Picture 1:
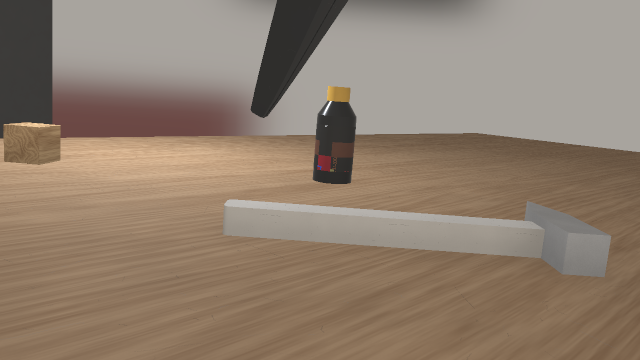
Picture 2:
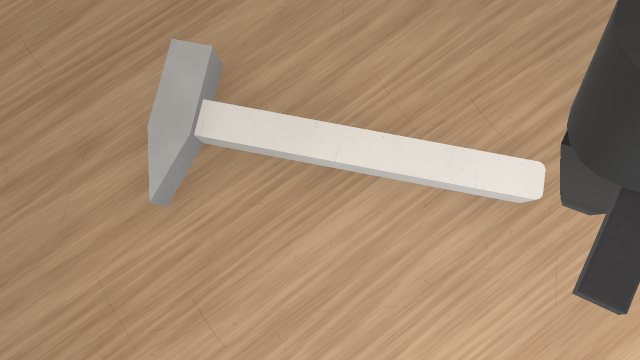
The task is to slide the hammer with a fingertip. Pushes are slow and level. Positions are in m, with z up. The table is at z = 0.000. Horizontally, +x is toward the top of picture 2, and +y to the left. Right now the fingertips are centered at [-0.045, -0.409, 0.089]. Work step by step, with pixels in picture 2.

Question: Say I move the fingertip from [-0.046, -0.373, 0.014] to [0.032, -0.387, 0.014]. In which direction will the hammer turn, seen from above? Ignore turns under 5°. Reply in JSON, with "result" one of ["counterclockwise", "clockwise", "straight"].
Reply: Center of mass: [205, 116]
Path: [455, 216] to [468, 107]
Looking along the push, its line passes 0.185 m right of the center of mass.
Pushing on the right turns it counterclockwise.
Answer: {"result": "counterclockwise"}
